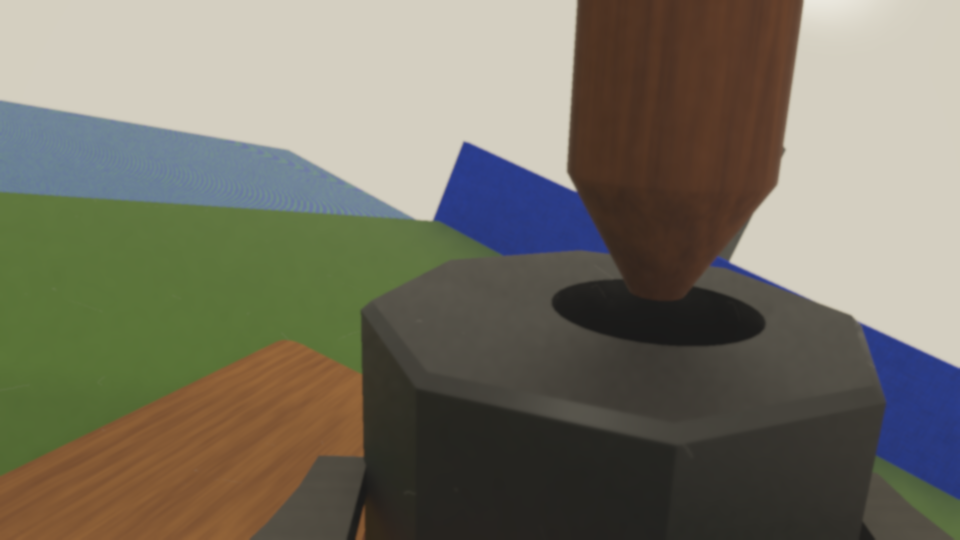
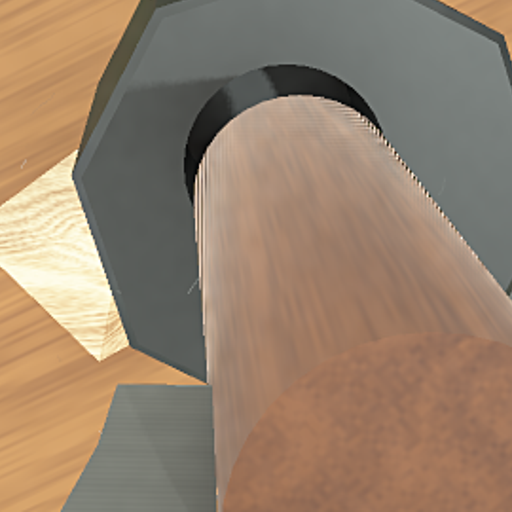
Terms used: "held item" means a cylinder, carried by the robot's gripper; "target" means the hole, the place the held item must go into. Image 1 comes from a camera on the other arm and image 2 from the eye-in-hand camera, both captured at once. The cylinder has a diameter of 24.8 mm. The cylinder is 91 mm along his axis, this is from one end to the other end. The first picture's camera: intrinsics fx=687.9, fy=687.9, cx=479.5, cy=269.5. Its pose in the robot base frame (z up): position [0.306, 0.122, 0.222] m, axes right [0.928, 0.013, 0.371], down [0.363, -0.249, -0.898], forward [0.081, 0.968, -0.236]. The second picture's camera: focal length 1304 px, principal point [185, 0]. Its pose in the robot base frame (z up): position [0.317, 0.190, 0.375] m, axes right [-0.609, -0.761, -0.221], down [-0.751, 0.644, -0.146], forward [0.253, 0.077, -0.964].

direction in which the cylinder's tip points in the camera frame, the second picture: [-0.02, -0.11, 0.99]
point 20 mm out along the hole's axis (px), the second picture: [301, 206]
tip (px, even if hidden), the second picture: [287, 169]
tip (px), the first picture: [656, 292]
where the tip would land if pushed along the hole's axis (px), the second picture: [285, 165]
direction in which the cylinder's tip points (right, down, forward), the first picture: [-0.03, 0.96, 0.27]
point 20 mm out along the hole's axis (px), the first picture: [670, 150]
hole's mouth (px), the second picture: [285, 165]
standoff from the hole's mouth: 2.1 mm
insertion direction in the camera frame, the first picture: [-0.03, 0.96, 0.27]
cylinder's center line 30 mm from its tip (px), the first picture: [681, 45]
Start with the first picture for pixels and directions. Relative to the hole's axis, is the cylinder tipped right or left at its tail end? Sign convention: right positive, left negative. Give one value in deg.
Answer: 0
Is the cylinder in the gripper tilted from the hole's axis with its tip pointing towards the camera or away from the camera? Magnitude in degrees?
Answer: 0 degrees
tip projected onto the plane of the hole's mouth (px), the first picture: [654, 307]
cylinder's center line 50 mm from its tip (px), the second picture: [338, 301]
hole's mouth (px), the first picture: [654, 307]
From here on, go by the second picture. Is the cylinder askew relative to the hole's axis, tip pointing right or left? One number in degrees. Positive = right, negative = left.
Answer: 0
